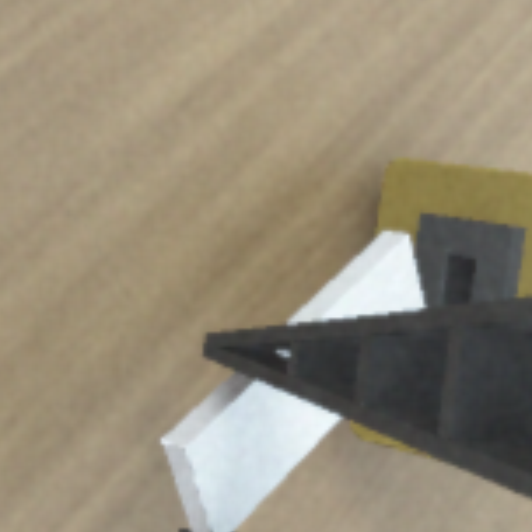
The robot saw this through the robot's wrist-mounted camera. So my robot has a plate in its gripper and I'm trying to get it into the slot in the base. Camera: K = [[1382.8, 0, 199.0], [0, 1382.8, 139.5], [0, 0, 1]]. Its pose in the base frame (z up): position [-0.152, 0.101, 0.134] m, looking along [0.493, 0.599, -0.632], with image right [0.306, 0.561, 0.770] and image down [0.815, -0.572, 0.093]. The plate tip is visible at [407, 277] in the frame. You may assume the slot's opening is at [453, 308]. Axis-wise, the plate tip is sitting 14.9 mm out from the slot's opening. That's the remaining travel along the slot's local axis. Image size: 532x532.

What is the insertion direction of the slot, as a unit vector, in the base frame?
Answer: [0.66, 0.75, 0.00]
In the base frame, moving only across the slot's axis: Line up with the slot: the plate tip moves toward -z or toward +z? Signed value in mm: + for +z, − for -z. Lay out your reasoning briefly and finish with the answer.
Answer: Move toward the bottom of the picture ≈ 4.1 mm, along [0.74, -0.66, 0.11]
Move away from the viewer ≈ 0.5 mm, along [0.08, -0.08, -0.99]
z: 4.1 × 0.11 + 0.5 × -0.99 = 0.0 mm
So: 0.0
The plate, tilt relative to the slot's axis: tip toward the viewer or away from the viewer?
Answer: toward
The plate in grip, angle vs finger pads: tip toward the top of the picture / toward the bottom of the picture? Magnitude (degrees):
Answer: 34° up
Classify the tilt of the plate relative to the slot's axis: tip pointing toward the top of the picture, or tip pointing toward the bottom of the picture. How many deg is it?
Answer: 34° up
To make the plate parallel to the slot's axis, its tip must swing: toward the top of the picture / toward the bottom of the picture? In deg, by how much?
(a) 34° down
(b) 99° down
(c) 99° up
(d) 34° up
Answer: a
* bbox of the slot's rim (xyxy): [432, 254, 473, 362]
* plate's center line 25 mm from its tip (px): [309, 375]
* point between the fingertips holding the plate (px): [215, 443]
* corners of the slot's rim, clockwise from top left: [447, 254], [473, 258], [459, 362], [432, 357]
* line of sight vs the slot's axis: 28°
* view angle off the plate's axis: 48°
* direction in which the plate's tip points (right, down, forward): [0.62, -0.46, 0.64]
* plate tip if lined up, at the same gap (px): [403, 306]
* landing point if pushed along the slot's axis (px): [457, 280]
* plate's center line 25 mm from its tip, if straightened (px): [310, 270]
